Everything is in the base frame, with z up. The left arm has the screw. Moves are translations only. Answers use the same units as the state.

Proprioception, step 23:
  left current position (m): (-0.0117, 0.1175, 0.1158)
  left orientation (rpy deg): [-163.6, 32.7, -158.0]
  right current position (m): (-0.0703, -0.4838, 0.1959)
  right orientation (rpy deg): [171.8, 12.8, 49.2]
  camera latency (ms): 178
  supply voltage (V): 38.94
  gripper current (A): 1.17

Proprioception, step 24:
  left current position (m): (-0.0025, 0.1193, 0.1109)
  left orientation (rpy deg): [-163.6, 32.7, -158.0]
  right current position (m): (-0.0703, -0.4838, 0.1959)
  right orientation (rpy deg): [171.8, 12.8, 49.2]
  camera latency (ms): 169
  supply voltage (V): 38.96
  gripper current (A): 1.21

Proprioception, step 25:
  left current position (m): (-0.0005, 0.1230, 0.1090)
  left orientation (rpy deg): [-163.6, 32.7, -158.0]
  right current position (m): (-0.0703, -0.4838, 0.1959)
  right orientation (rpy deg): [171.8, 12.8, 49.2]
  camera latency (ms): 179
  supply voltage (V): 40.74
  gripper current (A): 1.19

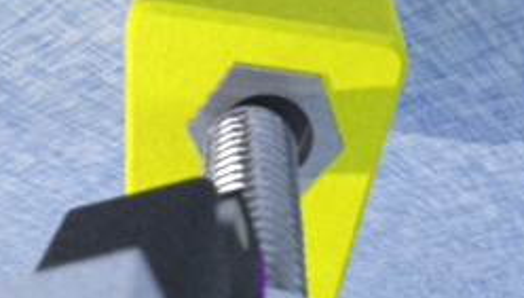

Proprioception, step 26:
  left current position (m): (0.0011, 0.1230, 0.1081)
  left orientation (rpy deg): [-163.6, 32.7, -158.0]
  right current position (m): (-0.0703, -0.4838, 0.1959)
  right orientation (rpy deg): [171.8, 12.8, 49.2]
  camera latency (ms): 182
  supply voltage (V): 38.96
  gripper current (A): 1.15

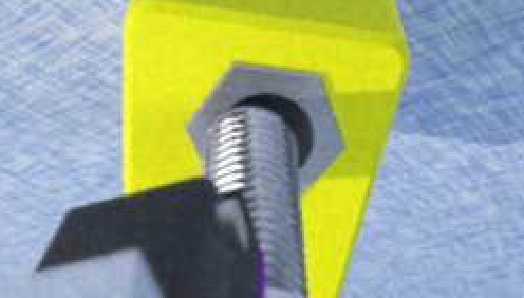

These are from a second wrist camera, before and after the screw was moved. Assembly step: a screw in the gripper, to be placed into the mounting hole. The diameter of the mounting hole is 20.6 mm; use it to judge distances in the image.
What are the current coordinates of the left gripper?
(0.0011, 0.1230, 0.1081)
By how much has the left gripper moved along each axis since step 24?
(0.0036, 0.0037, -0.0028)
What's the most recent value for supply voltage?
38.96 V
